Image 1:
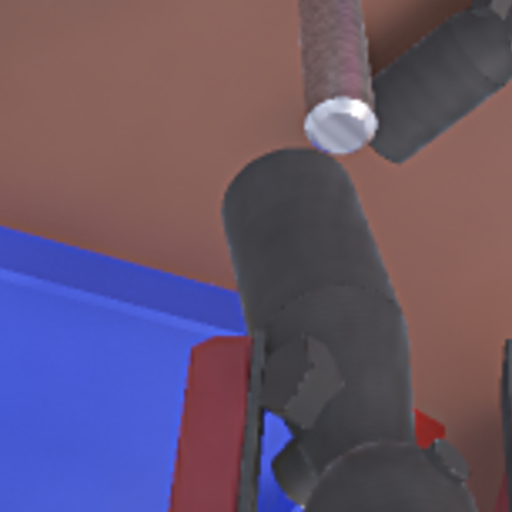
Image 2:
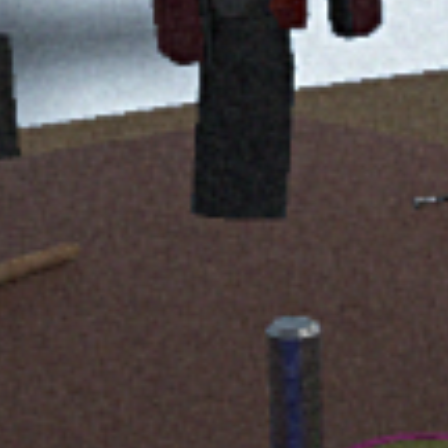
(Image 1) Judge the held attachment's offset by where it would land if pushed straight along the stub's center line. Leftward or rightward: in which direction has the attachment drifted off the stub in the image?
Leftward
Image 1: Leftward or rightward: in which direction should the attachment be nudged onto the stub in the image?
Rightward
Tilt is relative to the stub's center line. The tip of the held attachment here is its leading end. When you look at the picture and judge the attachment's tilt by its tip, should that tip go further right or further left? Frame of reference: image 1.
The tip should go further right.
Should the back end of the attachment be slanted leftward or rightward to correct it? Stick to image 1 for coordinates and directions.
It should be slanted leftward.
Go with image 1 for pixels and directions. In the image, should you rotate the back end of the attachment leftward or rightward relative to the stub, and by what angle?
Leftward, 9°
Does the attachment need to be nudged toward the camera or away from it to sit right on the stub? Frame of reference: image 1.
Away from it
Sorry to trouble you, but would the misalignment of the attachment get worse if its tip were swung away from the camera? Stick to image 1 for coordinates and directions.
Yes
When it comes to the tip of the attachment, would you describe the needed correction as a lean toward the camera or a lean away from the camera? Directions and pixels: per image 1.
Toward
